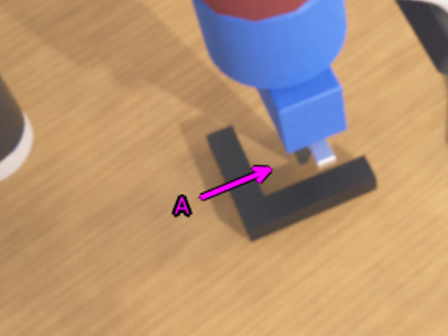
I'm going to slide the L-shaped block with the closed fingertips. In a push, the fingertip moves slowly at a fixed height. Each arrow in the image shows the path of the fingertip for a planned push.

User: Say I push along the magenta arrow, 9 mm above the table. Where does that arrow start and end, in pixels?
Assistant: From (202, 197) to (268, 169)

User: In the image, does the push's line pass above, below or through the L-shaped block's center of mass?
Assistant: Above it

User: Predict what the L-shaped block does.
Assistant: It slides, and turns clockwise by about 10° (seen from above).
